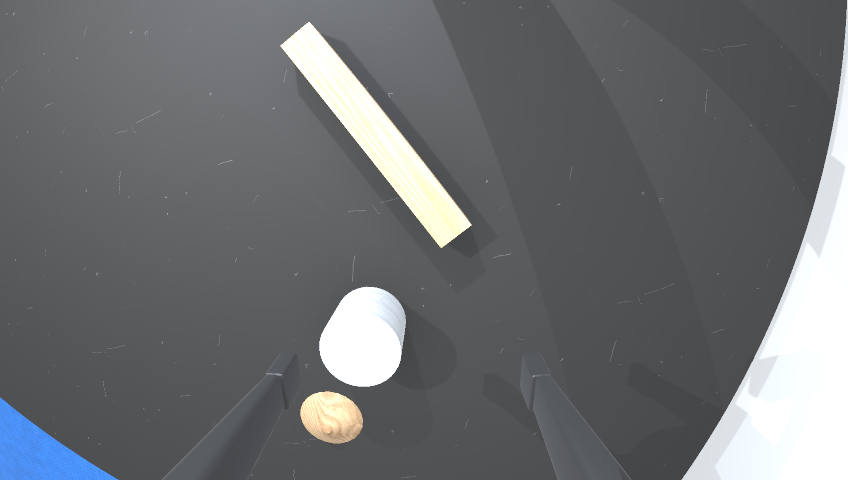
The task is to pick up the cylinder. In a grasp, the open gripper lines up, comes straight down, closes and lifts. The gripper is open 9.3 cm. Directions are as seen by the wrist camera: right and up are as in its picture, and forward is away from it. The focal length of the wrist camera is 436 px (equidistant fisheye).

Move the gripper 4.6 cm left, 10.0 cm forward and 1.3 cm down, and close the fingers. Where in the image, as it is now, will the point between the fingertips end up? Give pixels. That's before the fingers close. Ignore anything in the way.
(343, 344)

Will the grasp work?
Yes.
